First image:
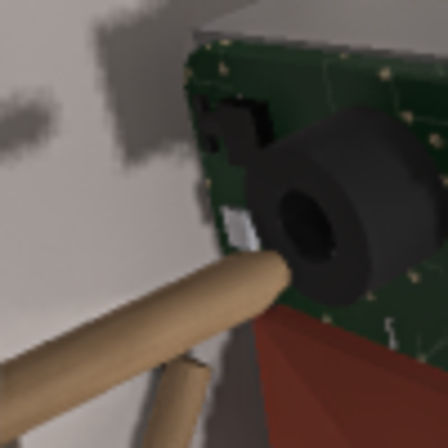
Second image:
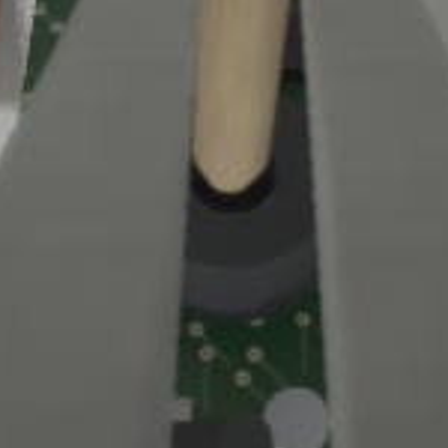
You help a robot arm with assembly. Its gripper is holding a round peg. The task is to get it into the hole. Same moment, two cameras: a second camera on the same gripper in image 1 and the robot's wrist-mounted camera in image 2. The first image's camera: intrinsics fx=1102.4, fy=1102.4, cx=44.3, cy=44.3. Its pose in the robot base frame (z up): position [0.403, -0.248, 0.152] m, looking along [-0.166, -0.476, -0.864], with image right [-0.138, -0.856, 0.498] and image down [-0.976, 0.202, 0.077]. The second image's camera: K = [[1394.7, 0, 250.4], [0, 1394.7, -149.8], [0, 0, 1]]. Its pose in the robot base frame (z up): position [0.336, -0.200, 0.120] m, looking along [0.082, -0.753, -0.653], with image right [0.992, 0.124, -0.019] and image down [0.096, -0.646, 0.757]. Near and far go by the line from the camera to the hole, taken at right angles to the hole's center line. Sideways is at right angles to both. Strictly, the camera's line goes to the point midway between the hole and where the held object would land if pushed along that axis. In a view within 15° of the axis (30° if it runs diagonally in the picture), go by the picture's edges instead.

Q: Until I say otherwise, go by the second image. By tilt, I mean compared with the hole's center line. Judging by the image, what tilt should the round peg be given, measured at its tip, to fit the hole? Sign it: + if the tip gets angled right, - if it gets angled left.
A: 3°
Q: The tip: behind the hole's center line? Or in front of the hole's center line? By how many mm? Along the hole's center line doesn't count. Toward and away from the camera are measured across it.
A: in front, 5.4 mm
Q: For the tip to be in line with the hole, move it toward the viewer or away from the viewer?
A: away
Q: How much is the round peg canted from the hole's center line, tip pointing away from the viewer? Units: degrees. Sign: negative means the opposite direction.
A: +1
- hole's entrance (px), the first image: [303, 226]
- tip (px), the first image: [275, 268]
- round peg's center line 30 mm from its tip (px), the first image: [77, 366]
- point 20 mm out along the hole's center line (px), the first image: [188, 289]
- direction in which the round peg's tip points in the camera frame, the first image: [0.84, -0.27, 0.47]
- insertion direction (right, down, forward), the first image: [0.83, -0.32, 0.45]
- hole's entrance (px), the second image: [232, 170]
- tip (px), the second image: [229, 170]
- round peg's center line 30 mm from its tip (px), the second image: [243, 12]
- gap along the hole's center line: 10.1 mm
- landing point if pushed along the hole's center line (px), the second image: [230, 214]
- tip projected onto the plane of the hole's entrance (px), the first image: [333, 236]
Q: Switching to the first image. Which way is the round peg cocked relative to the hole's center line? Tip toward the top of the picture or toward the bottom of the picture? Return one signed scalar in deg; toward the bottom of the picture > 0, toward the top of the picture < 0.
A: +2
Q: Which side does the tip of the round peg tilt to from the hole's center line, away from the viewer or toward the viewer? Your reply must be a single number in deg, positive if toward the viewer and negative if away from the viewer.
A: -2
